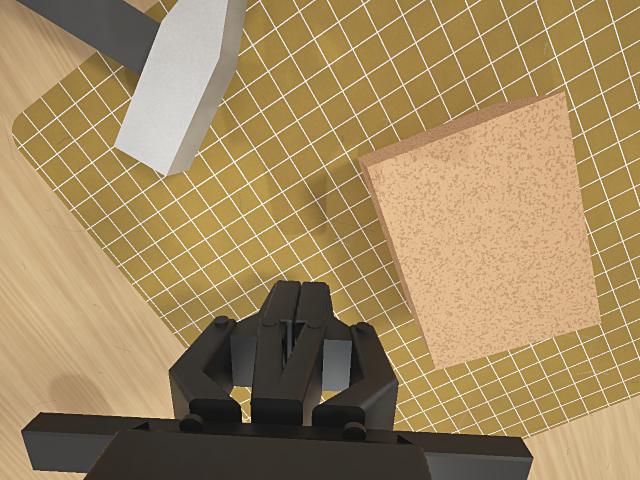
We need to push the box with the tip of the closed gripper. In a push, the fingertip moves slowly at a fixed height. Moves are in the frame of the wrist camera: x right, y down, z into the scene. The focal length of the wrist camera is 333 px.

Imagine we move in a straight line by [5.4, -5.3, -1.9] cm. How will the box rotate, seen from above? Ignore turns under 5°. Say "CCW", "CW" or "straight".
CW

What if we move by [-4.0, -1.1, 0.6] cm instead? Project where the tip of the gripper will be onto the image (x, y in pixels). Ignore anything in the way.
[211, 275]

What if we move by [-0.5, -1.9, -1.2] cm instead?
[287, 261]

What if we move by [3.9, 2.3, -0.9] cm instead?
[398, 367]

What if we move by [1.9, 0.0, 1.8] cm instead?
[344, 297]

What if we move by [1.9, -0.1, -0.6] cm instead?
[346, 305]

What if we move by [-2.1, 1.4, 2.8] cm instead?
[262, 321]

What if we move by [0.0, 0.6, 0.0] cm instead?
[301, 319]
